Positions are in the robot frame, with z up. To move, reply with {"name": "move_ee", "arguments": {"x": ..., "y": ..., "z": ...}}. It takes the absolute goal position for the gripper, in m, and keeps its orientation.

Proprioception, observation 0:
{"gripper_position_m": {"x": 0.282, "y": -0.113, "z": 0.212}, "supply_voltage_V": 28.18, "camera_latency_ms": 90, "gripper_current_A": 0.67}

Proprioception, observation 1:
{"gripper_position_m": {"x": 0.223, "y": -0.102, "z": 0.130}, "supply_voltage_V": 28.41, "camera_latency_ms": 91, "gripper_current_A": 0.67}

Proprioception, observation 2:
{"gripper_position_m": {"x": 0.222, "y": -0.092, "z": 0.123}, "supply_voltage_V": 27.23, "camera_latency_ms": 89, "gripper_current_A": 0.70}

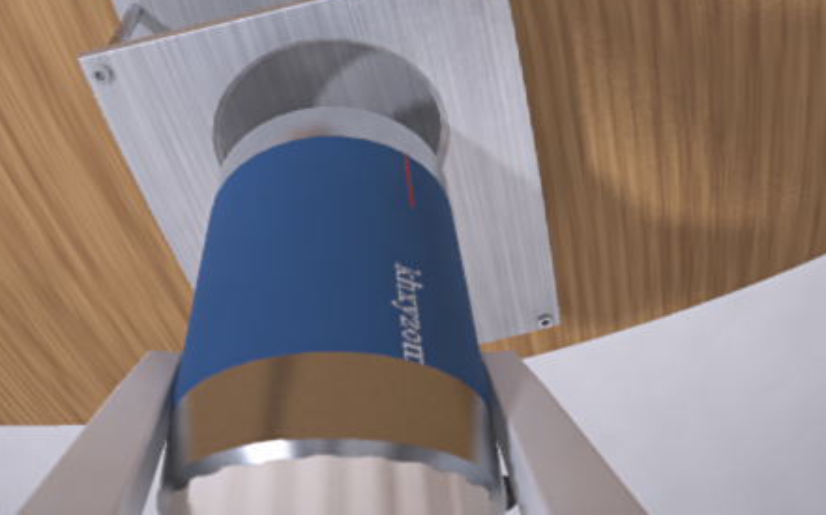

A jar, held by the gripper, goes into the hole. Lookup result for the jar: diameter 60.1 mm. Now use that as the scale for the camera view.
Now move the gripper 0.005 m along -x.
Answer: {"name": "move_ee", "arguments": {"x": 0.217, "y": -0.092, "z": 0.123}}
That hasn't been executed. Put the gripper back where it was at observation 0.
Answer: {"name": "move_ee", "arguments": {"x": 0.282, "y": -0.113, "z": 0.212}}
